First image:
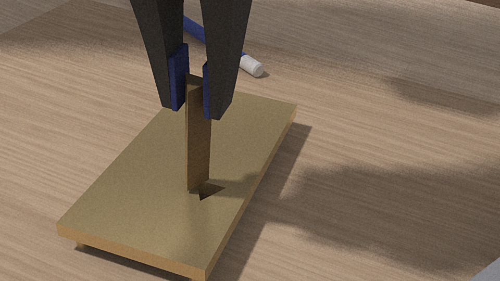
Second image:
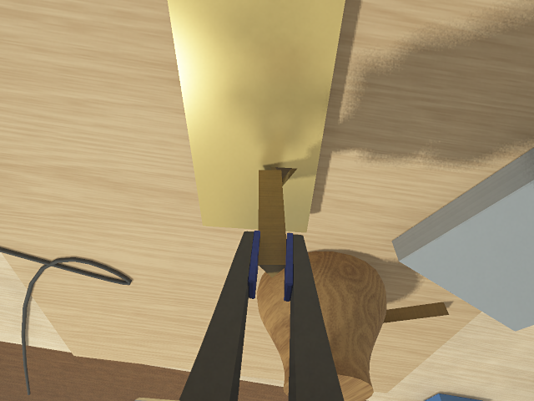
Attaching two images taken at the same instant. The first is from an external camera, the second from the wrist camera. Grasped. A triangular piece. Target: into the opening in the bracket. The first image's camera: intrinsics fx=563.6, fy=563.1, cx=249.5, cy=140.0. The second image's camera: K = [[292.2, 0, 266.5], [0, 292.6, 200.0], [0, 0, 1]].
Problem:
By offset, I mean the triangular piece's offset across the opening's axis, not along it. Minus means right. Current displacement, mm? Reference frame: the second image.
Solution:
6 mm
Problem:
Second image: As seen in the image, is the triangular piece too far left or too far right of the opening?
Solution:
Too far left
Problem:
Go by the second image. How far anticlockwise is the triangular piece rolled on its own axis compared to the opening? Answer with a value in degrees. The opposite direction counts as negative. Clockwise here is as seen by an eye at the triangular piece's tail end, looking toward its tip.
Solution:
0
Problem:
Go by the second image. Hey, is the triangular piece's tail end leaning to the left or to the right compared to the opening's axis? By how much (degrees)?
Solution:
5 deg right
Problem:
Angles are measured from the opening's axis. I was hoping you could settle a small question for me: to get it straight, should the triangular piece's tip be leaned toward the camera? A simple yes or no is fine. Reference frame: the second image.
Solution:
No
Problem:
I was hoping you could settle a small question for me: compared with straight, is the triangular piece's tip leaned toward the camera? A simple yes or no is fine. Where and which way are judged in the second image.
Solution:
Yes
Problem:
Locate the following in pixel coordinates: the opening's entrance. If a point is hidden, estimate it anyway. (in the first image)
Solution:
[207, 189]
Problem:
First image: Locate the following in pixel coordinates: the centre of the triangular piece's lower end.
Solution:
[193, 180]
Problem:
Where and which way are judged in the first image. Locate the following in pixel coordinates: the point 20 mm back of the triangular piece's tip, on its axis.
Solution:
[194, 142]
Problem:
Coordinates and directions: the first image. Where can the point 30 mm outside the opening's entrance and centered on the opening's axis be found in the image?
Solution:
[208, 122]
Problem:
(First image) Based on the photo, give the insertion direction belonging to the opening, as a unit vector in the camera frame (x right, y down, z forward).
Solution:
[-0.05, 0.81, 0.58]
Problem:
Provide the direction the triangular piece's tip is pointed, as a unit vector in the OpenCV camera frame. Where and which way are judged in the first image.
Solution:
[-0.08, 0.72, 0.69]
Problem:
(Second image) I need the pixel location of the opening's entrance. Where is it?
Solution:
[283, 174]
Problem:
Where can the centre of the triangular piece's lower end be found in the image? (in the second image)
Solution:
[269, 174]
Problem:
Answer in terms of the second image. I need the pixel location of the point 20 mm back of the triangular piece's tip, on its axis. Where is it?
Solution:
[270, 208]
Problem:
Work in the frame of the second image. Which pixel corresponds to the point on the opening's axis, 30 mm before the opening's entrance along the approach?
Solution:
[281, 220]
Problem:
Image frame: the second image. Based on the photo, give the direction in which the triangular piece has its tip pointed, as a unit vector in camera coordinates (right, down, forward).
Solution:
[-0.01, -0.73, 0.68]
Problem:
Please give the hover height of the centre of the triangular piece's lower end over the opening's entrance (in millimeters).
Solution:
2
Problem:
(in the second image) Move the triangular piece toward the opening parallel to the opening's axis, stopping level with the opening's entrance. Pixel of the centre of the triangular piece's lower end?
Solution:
[270, 172]
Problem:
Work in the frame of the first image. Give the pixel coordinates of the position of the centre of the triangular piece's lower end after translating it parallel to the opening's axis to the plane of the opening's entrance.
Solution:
[193, 184]
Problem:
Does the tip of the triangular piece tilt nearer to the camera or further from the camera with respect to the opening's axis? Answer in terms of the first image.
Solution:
further
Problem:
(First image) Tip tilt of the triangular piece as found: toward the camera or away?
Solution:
As found, the tip is tilted 8° away from the camera.
